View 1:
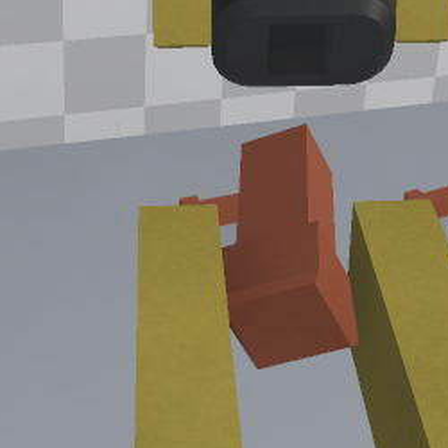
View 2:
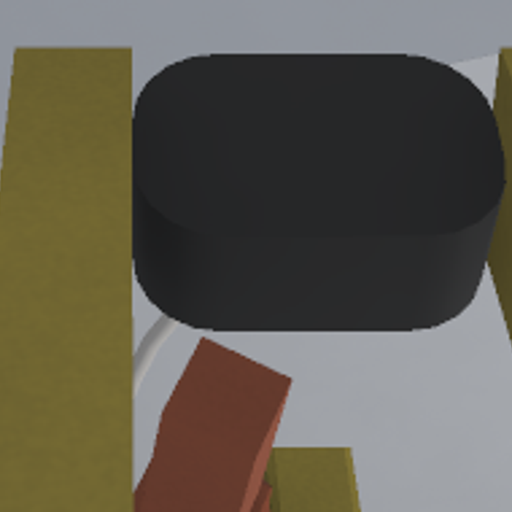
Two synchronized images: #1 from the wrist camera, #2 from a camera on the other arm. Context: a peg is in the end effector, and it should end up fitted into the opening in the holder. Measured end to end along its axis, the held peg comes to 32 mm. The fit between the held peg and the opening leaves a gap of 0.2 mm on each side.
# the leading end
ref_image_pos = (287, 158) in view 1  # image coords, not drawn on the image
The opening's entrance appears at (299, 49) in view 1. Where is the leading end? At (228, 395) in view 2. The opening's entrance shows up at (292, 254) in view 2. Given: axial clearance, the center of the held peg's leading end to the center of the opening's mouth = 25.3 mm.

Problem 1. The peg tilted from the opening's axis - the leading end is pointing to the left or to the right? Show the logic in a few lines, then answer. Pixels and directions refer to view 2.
Leading end at (228, 395)
20 mm back along its center line: (200, 499)
If it were straight, that would be at (220, 492)
The difference has a component of 18.8 px to the left
At about 9.18 px/mm, that's 18.8 / 9.18 = 2.0 mm
Its rear end leans asin(2.0 / 20) = 6° that way, so its leading end points to the right
Final answer: right
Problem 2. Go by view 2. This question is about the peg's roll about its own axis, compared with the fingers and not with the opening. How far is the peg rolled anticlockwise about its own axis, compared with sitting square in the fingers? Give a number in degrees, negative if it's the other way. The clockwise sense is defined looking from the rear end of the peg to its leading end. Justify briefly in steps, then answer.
Across its leading end, its midline runs from (182, 373) to (274, 418)
Square in the fingers, that would run from (177, 392) to (277, 398)
So it's rolled about 26° anticlockwise
Final answer: 26
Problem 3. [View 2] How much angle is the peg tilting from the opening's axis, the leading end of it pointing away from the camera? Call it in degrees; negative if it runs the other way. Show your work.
Leading end at (228, 395)
20 mm back along its center line: (200, 499)
If it were straight, that would be at (220, 492)
The difference has a component of 11.0 px nearer to the camera
At about 8.76 px/mm, that's 11.0 / 8.76 = 1.3 mm
Its rear end leans asin(1.3 / 20) = 4° that way, so its leading end points further from the camera
Final answer: 4
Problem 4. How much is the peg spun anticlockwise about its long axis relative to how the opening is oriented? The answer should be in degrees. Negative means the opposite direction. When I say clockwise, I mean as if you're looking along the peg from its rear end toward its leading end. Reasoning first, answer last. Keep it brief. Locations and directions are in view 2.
Across its leading end, its midline runs from (182, 373) to (274, 418)
Matched to the opening, that would run from (177, 392) to (277, 398)
So it's rolled about 26° anticlockwise
Final answer: 26
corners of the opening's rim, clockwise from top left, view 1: (269, 24), (334, 23), (329, 73), (266, 75)
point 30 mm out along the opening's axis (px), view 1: (323, 176)
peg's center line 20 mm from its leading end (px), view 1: (286, 257)
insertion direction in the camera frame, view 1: [-0.04, -0.61, 0.79]
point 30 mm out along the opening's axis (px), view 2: (273, 425)
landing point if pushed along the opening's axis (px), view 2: (239, 248)
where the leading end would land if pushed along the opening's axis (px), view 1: (270, 53)
